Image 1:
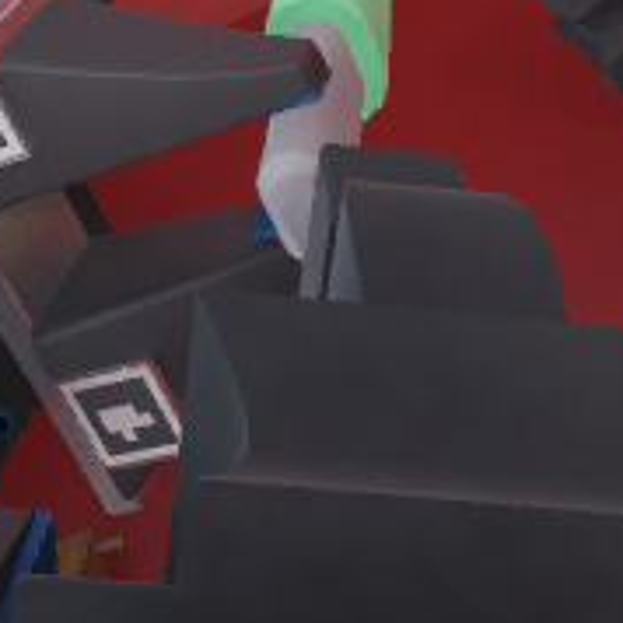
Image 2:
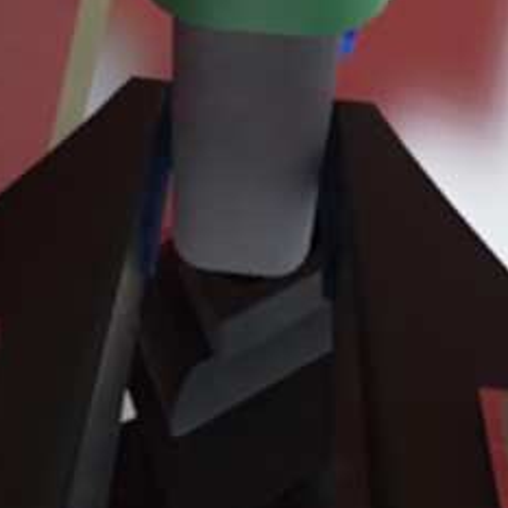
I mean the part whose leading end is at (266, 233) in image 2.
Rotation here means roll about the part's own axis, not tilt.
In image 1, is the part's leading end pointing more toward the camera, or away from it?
Away
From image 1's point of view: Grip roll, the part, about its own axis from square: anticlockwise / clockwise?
Clockwise
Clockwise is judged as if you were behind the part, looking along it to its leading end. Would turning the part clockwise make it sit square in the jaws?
No
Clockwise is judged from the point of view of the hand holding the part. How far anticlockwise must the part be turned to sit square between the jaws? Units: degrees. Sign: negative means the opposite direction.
6
